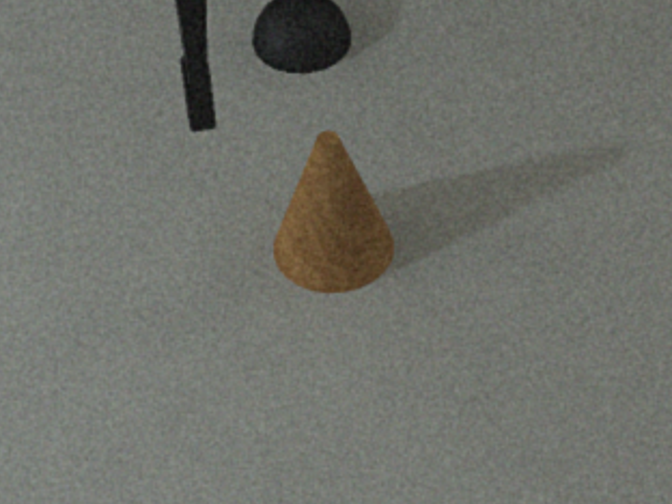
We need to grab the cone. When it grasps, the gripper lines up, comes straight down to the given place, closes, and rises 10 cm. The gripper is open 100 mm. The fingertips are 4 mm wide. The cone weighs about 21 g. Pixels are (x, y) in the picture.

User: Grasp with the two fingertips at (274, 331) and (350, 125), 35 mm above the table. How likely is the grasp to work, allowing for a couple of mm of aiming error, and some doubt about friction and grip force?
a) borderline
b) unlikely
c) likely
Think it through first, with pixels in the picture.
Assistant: Way in: clear.
The fingers overlap it by 21 mm from their tips.
Width at the pads: 20 mm
Once gripped, the pads press on it about 20° from head-on.
Weight: about 21 g
Center of mass: (332, 216), 0 mm horizontally from the middle of where it's gripped
The pads can hold that.
Answer: c
